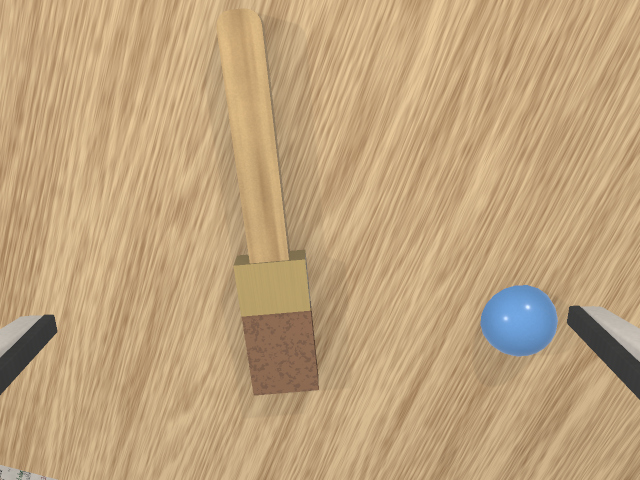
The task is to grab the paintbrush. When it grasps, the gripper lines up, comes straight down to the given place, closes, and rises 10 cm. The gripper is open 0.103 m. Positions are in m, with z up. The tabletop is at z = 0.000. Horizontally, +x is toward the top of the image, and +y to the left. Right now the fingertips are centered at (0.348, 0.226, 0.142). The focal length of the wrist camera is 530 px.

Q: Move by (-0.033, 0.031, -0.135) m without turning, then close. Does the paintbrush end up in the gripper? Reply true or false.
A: true

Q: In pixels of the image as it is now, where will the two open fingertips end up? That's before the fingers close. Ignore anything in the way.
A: (131, 246) and (355, 242)

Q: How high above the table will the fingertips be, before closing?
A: 0.006 m

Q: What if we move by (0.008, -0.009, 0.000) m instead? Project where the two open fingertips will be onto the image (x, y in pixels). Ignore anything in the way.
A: (99, 286) and (619, 277)

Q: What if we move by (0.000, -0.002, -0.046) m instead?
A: (135, 244) and (498, 239)

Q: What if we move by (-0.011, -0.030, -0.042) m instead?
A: (237, 285) and (597, 279)

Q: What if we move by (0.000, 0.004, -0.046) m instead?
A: (116, 244) and (480, 238)
